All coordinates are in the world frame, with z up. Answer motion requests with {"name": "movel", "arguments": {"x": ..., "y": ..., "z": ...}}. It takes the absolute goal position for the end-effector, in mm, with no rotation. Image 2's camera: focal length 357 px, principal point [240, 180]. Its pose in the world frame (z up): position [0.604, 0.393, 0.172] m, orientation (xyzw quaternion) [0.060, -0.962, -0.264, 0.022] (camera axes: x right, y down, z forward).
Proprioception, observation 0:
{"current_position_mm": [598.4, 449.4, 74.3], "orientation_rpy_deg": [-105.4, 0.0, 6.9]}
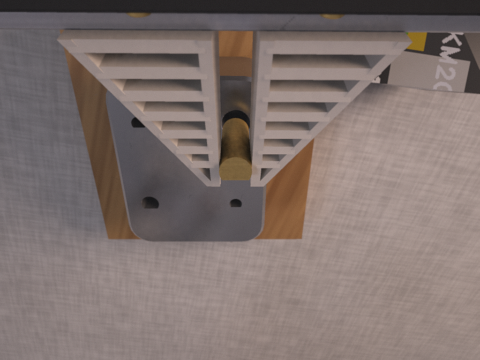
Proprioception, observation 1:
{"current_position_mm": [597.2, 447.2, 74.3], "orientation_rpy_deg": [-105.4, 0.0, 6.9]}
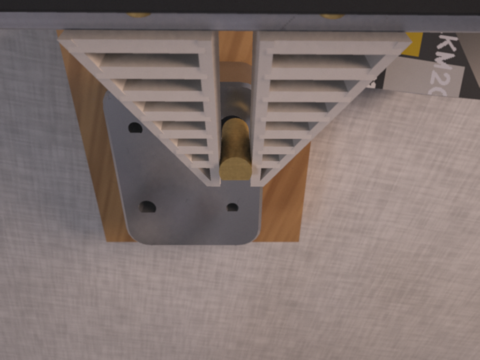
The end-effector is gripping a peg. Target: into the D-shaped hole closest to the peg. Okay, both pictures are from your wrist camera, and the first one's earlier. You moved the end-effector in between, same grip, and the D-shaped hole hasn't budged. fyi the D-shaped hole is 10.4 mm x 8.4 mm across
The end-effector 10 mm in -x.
{"name": "movel", "arguments": {"x": 587.2, "y": 447.2, "z": 74.3}}
